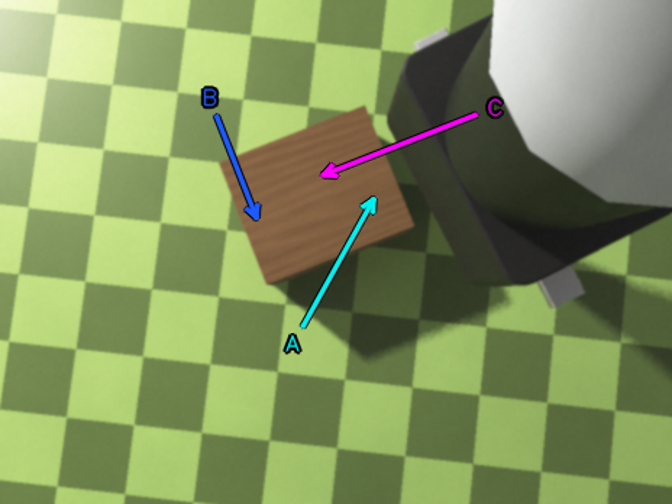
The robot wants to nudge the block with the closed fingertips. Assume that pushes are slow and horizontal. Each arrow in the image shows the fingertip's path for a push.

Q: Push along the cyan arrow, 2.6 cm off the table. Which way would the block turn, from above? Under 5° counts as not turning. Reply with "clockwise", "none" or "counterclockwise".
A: counterclockwise
